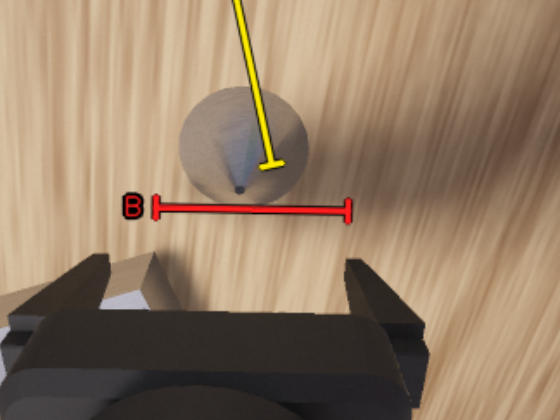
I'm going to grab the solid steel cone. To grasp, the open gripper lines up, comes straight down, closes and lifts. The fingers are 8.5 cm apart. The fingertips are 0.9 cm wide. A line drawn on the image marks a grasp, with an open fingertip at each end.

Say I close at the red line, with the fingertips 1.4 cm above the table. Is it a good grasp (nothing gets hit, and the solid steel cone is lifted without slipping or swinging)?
No
